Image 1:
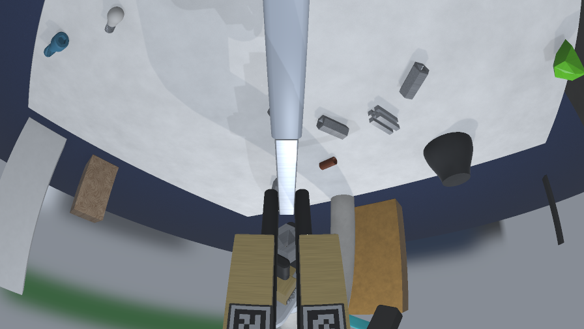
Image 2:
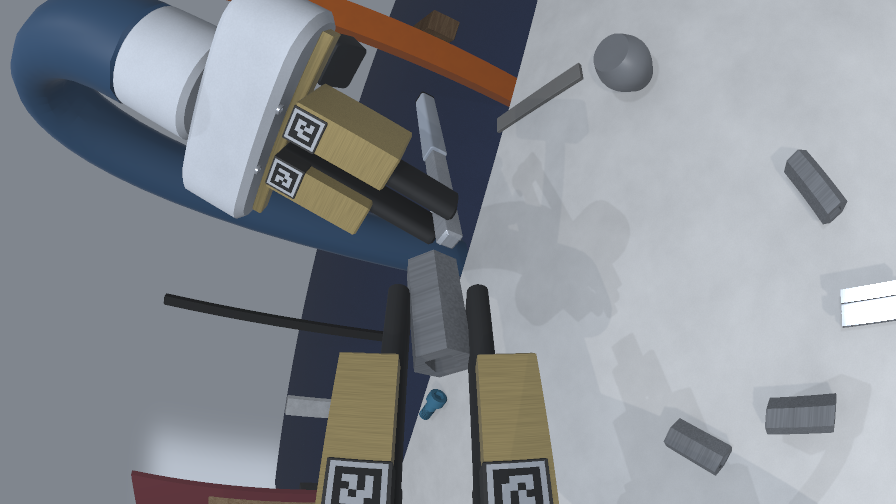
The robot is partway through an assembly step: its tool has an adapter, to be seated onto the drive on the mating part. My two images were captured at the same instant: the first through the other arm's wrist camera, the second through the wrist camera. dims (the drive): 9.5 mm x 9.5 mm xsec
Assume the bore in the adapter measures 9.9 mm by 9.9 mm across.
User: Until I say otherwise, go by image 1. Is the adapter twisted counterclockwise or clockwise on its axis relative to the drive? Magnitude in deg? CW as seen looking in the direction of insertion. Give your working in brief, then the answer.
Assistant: Across its leading end, its midline runs from (274, 246) to (299, 230)
Matched to the drive, that would run from (272, 237) to (302, 238)
So it's rolled about 34° clockwise
Answer: 34 degrees clockwise
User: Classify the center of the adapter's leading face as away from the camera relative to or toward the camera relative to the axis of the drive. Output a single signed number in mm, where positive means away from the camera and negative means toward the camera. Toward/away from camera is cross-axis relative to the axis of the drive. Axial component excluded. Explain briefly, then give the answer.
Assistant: Image 1: leading end at (287, 238), drive at (286, 208)
Image 2: leading end at (431, 267), drive at (449, 241)
Let g be the gap along the axis, d the offset away from image 1's camera, and s the offset to the right in image 1
s ≈ 0.3 mm
In image 1 it looks 20.7 mm out along the axis: 0.42 g - 0.91 d = 20.7
In image 2 it looks 9.3 mm out along the axis: 0.7 g + 0.46 d - 0.55 s = 9.3
Solving: g = 21.8 mm, d = -12.7 mm
Answer: -12.7
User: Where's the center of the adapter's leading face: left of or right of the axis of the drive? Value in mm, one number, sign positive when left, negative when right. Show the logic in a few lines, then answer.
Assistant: Leading end at (287, 238), drive at (286, 208)
Gap along the axis ≈ 21.9 mm
Pushed straight on, it lands at (287, 227)
Its miss has a component of 0.5 px right
Scale that way ≈ 1.57 px/mm
Offset = 0.5 / 1.57 = 0.3 mm
Answer: -0.3
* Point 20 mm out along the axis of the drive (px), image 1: (286, 220)
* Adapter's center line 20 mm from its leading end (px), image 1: (286, 245)
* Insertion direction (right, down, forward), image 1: [-0.01, -0.57, -0.82]
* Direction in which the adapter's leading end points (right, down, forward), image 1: [0.01, -0.56, -0.83]
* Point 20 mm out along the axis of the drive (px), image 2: (455, 273)
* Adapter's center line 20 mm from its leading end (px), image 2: (435, 307)
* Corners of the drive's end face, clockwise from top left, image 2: (447, 233), (461, 239), (452, 249), (438, 244)
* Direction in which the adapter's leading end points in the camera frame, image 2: [-0.10, -0.72, 0.68]
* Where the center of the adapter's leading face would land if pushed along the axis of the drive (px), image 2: (426, 232)
